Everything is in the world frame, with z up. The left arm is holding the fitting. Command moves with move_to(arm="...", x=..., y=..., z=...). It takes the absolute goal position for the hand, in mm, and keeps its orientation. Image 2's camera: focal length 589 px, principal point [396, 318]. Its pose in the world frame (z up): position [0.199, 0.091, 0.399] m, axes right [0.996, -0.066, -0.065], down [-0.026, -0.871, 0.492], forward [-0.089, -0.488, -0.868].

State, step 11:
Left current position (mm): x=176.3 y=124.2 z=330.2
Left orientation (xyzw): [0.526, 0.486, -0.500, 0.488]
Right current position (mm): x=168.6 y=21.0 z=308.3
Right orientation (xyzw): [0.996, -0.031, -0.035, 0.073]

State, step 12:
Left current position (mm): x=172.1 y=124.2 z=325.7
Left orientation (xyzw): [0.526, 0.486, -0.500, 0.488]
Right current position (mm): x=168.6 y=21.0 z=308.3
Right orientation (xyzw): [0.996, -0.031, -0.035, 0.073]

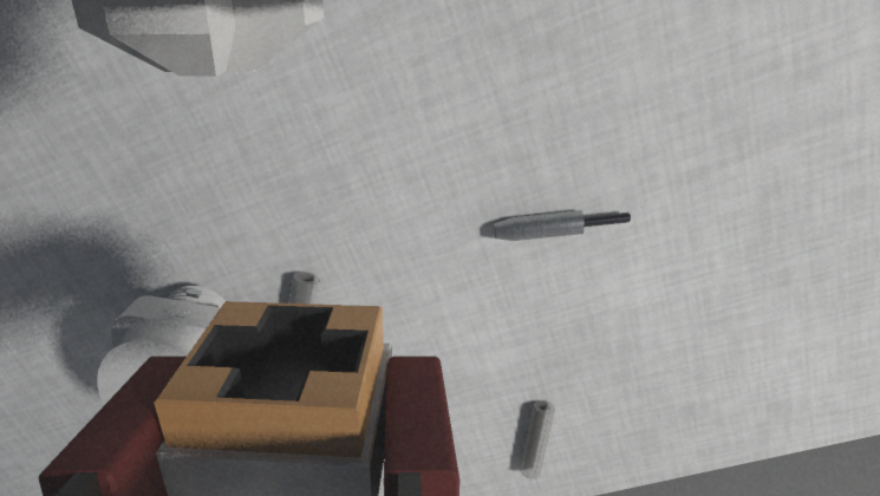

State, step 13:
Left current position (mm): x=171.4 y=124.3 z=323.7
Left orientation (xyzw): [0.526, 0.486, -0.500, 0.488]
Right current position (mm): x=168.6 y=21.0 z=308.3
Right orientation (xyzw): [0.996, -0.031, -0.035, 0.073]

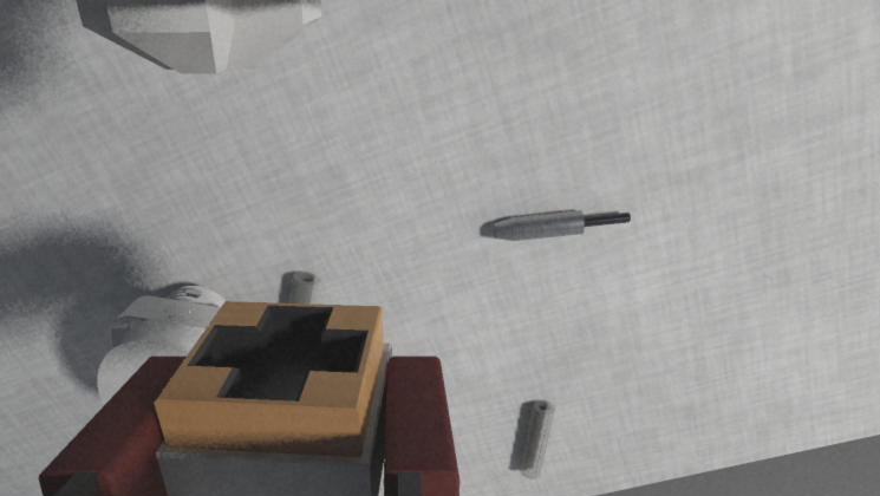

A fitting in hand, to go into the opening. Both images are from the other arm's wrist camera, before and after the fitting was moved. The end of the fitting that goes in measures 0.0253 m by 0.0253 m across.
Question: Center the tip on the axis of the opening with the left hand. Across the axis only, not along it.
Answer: move_to(arm="left", x=173.2, y=124.3, z=318.7)

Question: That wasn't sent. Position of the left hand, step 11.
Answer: x=176.3 y=124.2 z=330.2

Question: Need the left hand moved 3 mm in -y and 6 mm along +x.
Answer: move_to(arm="left", x=177.4, y=121.3, z=323.7)
